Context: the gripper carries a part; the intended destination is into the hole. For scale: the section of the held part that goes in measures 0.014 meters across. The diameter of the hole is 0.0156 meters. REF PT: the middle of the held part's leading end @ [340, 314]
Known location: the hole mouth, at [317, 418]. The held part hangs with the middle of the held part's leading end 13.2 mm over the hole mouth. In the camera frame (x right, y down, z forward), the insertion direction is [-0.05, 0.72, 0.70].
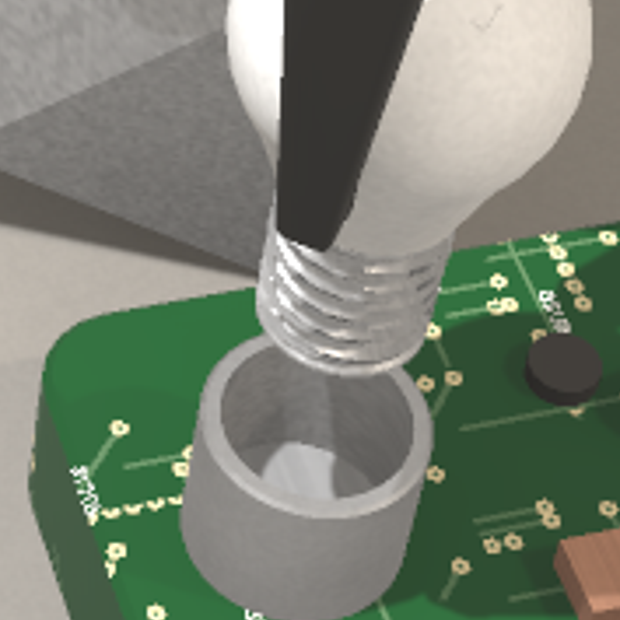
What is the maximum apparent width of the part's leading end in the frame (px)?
175
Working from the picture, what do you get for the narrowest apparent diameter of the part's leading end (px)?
124
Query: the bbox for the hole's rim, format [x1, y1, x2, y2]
[220, 340, 414, 498]
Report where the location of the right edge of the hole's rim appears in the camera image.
[412, 441]
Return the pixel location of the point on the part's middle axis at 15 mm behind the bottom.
[373, 178]
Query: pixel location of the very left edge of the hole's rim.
[222, 394]
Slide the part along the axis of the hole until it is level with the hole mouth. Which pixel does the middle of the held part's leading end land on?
[317, 416]
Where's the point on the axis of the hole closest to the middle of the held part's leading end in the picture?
[340, 315]
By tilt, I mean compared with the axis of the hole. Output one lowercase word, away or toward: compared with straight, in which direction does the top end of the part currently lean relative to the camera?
away
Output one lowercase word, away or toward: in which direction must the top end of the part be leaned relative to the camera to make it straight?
toward
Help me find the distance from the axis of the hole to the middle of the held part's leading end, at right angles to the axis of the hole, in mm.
0.2
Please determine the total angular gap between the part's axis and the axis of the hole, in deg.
5
